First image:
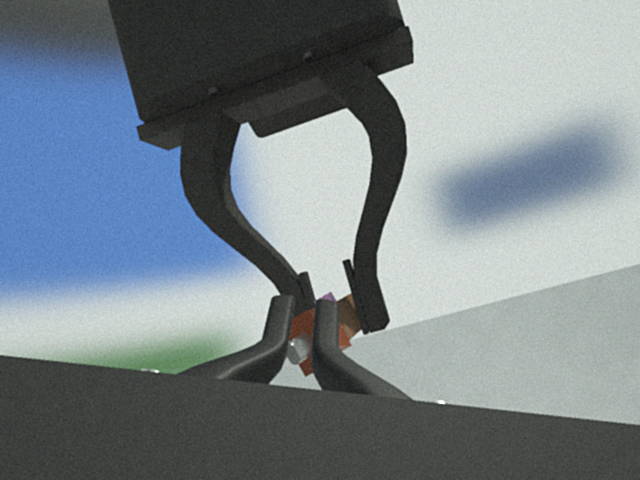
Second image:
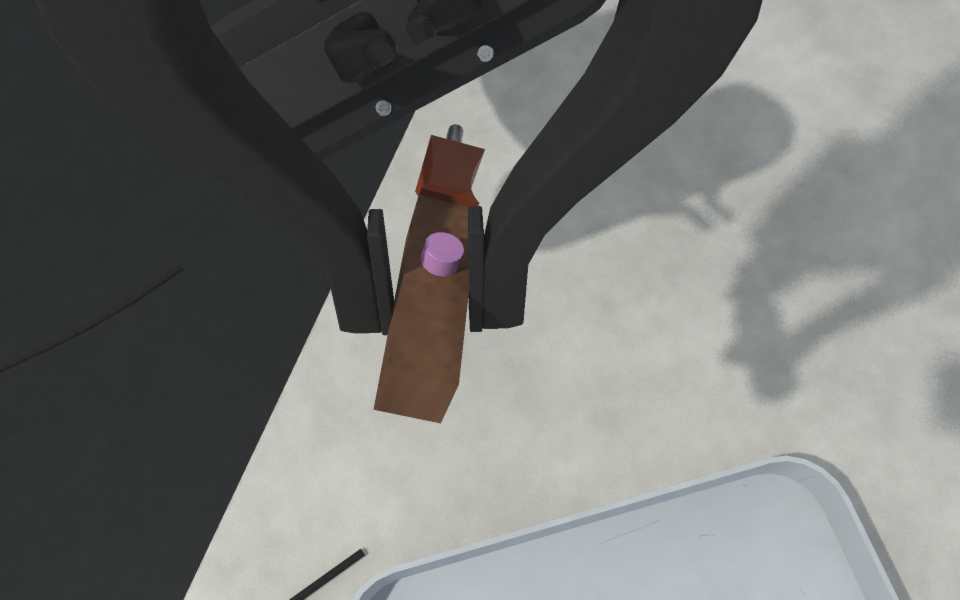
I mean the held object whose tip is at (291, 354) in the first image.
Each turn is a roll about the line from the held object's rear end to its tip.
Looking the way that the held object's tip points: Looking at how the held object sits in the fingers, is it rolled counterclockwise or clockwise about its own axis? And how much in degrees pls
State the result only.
Clockwise, 15°
